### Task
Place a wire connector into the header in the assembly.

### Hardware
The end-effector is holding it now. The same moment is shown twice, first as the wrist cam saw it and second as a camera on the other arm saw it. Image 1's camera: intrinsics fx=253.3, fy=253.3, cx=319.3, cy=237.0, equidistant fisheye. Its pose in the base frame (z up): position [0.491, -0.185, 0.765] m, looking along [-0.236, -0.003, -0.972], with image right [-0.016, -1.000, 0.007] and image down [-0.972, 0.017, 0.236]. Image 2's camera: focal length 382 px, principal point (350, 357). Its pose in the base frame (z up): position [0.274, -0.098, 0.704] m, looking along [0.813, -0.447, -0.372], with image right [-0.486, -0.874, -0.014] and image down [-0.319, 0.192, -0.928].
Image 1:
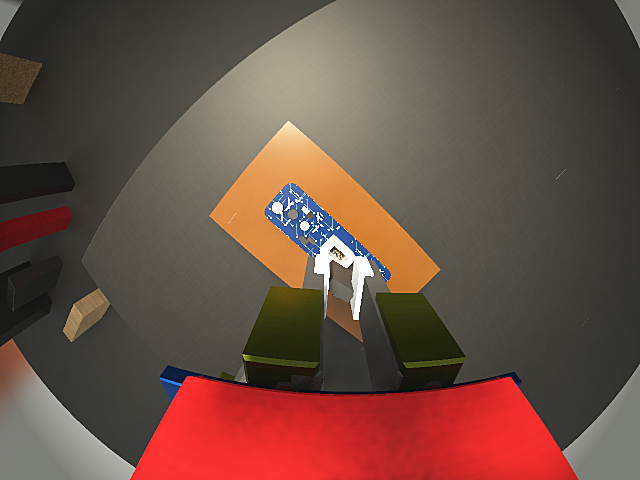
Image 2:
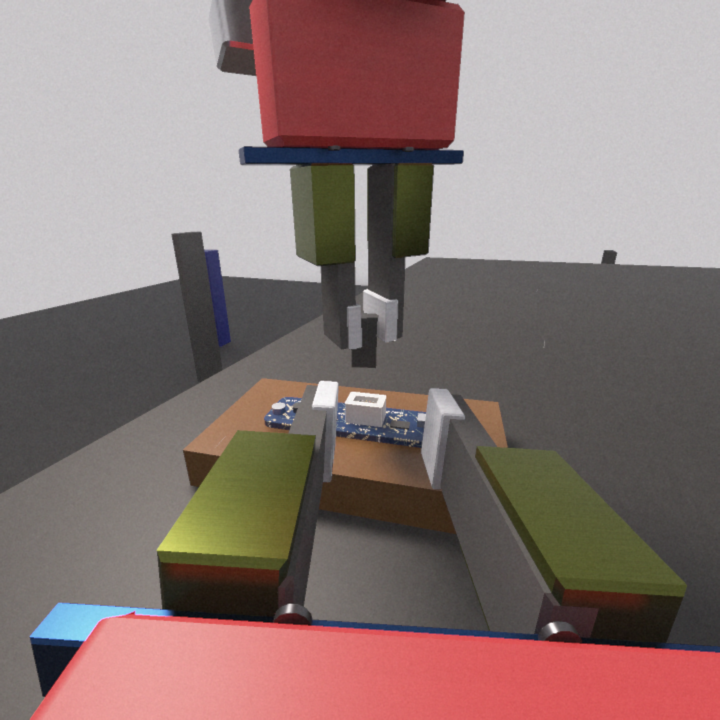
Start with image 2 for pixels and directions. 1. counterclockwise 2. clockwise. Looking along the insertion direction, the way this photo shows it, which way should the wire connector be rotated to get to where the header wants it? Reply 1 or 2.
2
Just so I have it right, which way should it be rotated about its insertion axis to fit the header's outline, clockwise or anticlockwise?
Clockwise
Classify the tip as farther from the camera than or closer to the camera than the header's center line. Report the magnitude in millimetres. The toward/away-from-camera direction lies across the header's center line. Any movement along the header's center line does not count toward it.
1.9 mm closer
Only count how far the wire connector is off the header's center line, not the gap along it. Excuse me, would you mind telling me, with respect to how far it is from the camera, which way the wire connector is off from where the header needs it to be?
Too near the camera
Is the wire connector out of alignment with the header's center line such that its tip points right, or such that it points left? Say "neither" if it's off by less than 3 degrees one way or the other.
neither
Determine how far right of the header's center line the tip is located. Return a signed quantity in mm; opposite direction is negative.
-1.0
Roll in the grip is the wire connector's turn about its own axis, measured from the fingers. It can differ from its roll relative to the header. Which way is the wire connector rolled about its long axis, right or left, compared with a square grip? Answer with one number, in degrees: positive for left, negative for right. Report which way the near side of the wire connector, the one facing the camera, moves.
+31
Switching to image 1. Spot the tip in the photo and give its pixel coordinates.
(338, 268)
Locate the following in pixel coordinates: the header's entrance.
(338, 256)
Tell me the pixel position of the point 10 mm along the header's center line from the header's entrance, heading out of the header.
(339, 260)
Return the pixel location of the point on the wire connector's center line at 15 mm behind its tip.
(339, 279)
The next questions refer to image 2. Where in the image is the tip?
(364, 365)
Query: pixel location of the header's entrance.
(366, 399)
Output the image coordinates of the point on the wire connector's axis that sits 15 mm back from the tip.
(364, 339)
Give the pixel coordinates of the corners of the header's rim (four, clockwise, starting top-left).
(355, 395), (379, 397), (376, 403), (352, 401)
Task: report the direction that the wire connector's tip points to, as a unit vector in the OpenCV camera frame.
[0.02, 0.91, 0.41]
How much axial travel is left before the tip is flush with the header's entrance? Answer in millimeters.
21.6 mm
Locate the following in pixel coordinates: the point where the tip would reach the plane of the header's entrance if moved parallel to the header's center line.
(364, 400)
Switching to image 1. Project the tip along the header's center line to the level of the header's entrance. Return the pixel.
(335, 257)
